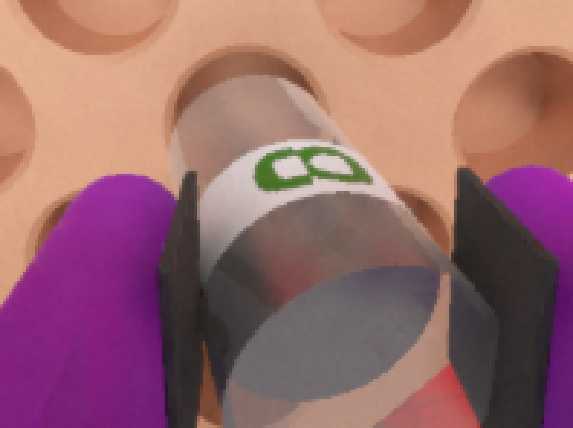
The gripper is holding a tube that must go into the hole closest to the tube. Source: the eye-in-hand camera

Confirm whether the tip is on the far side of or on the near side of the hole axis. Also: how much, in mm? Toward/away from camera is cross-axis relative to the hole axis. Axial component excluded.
Far side, 0.1 mm

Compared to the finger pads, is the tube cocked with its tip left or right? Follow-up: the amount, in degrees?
Left, 11 degrees

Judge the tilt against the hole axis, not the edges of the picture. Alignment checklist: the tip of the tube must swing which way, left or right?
right

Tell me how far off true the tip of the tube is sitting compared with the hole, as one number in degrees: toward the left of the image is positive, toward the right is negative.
8°

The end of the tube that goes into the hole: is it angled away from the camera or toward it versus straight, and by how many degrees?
Toward the camera, 7°
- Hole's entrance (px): [247, 127]
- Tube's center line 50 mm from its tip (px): [365, 387]
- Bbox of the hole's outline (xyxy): [172, 53, 322, 196]
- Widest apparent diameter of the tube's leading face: 148 px
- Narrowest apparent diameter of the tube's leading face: 132 px
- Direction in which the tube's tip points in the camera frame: [-0.21, -0.35, 0.91]
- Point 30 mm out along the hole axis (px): [256, 194]
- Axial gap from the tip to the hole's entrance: 12.5 mm
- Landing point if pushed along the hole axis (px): [247, 128]
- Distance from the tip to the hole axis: 0.1 mm
